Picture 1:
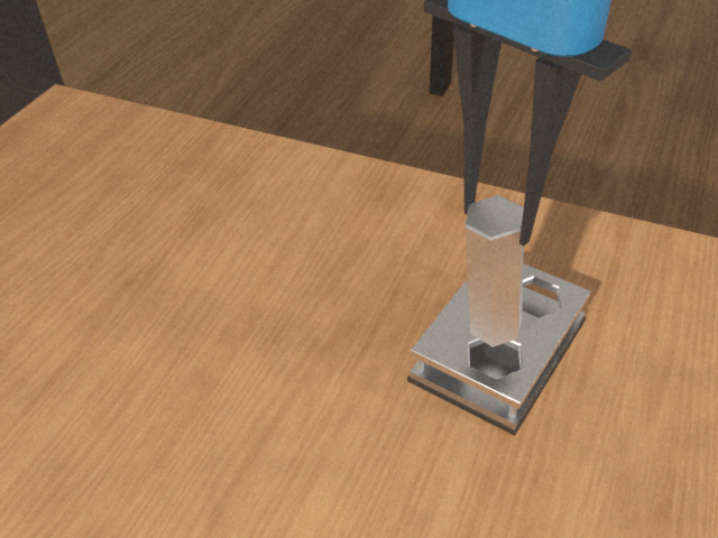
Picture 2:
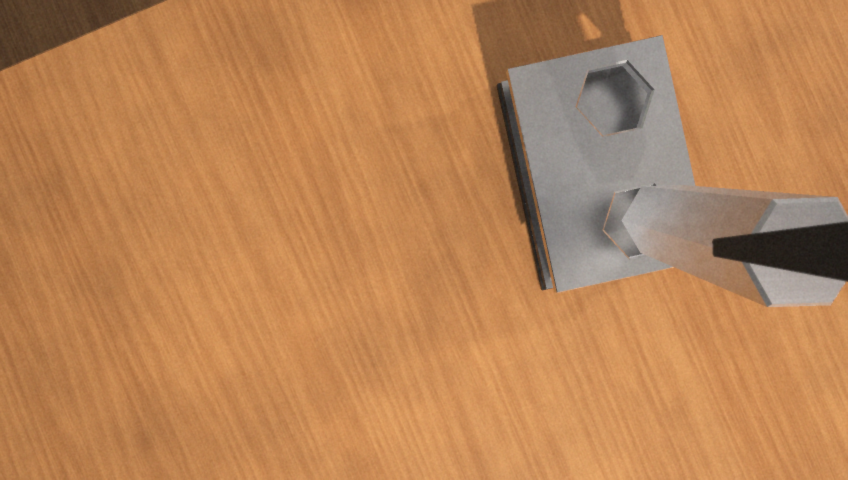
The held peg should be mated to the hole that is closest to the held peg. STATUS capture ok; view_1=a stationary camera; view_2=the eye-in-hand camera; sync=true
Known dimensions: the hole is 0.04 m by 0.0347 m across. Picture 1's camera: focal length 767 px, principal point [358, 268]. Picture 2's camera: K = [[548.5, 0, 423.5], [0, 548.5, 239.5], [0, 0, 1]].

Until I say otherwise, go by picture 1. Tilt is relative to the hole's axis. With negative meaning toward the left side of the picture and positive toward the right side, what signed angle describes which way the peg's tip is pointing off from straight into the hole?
+5°

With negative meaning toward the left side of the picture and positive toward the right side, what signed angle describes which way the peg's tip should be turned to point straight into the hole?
-5°

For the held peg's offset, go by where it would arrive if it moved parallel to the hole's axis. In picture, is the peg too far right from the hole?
No

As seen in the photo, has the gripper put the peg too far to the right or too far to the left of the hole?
It has put it too far to the left.

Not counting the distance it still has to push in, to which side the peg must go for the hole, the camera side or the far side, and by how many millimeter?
To the camera side, 1.8 mm.

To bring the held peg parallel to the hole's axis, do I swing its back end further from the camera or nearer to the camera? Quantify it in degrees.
Further, 6 deg

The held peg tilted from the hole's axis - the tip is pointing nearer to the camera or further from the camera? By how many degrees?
Further, 6 deg

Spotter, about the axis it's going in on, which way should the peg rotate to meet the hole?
Counterclockwise
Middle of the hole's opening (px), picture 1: [495, 355]
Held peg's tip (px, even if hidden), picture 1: [496, 325]
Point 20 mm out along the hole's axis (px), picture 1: [498, 336]
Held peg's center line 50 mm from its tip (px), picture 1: [495, 277]
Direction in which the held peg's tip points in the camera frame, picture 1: [0.14, 0.65, 0.74]
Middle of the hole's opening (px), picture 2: [641, 221]
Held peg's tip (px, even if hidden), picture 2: [659, 218]
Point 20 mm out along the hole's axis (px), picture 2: [658, 220]
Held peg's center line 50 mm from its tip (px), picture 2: [711, 231]
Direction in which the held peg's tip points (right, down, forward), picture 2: [0.03, -0.13, 0.99]
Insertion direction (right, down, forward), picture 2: [0.00, 0.00, 1.00]
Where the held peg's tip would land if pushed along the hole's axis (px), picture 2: [636, 220]
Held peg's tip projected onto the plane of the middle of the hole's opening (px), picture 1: [492, 352]
